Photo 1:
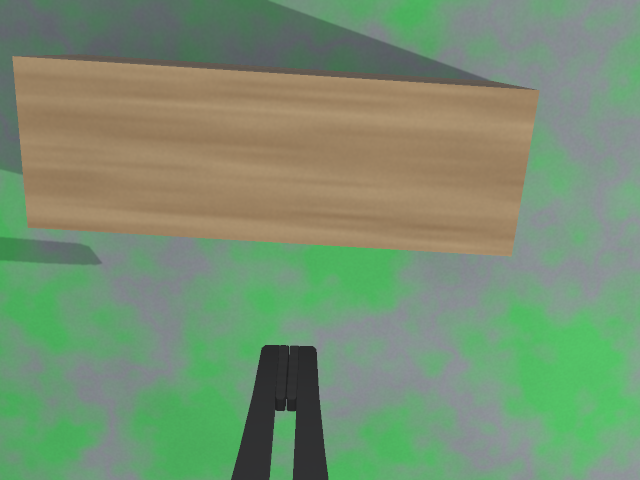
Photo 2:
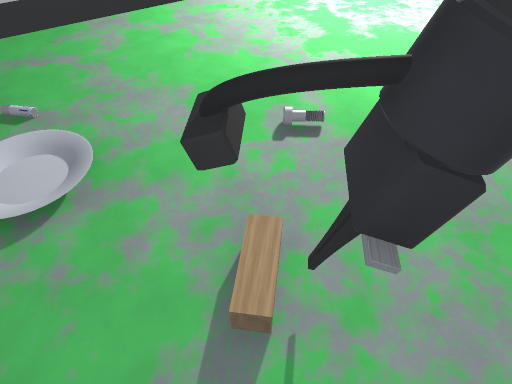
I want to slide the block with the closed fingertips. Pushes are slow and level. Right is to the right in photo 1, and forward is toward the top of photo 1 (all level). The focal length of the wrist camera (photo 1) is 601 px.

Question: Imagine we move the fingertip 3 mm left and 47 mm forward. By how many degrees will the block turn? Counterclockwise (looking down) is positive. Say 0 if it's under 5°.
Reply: 0
